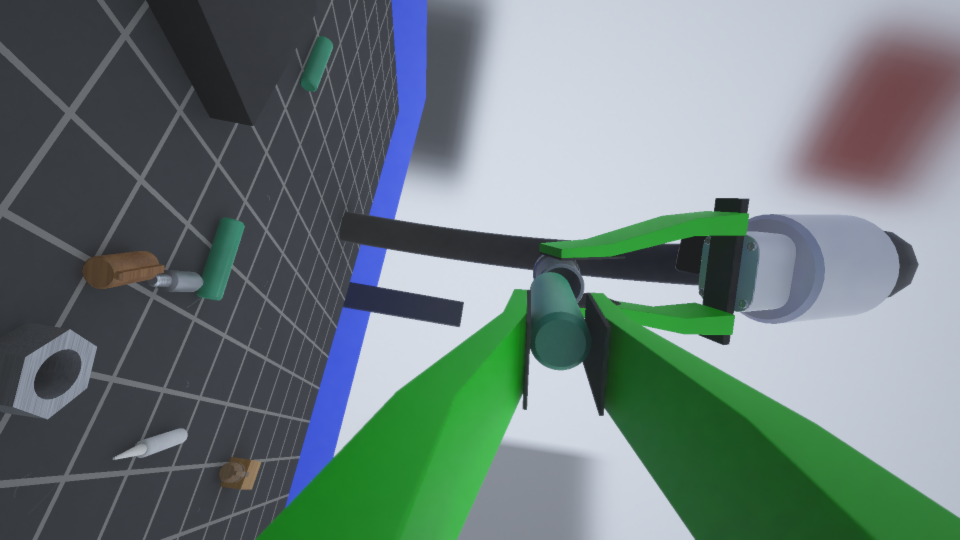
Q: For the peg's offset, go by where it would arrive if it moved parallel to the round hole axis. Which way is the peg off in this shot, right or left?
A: It's off to the left.
